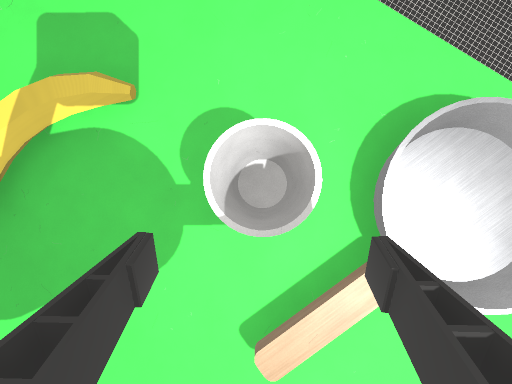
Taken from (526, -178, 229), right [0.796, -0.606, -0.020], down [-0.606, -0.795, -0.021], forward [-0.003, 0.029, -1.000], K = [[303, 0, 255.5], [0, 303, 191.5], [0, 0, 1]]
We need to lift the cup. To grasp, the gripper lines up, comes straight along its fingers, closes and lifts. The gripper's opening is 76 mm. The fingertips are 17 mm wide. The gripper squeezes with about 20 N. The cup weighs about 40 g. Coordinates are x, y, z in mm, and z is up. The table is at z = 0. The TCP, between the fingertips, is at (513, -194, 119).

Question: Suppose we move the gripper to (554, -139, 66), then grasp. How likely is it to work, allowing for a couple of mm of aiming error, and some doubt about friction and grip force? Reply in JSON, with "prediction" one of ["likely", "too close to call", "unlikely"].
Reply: {"prediction": "unlikely"}
